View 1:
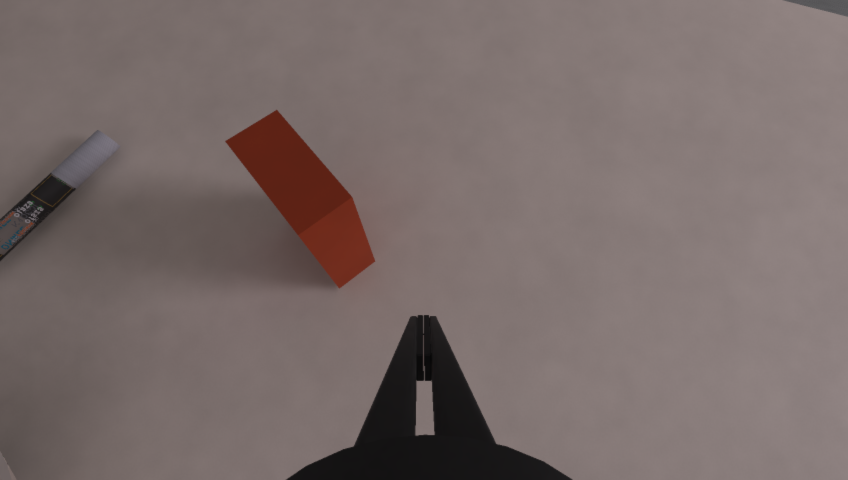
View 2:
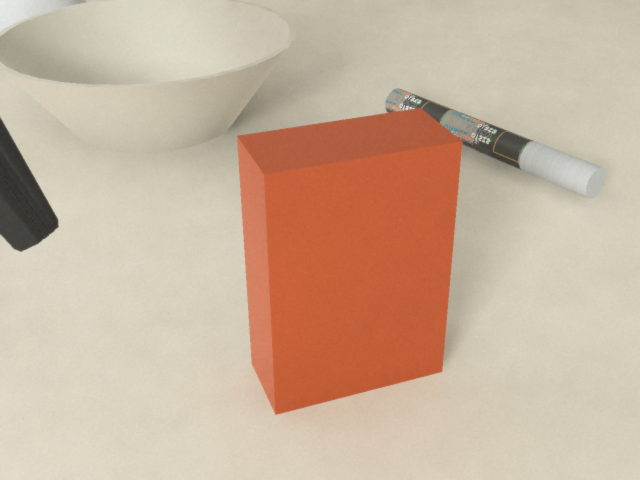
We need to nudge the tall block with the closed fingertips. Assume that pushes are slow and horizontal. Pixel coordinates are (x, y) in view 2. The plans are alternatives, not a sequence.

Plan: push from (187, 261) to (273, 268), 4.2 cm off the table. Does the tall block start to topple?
No

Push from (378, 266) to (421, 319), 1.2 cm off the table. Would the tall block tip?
No

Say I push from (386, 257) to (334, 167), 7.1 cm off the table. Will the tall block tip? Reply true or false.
true

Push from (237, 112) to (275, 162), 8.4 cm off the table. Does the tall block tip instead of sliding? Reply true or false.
true

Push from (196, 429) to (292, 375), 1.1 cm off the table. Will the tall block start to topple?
No.

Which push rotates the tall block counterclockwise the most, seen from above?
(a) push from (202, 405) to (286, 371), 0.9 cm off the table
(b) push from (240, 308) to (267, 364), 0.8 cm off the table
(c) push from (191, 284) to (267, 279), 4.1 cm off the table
(b)

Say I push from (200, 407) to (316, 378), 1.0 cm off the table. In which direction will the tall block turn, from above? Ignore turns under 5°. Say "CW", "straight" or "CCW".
CCW

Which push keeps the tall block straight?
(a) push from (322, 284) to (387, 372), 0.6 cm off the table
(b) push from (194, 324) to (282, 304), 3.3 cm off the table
(b)
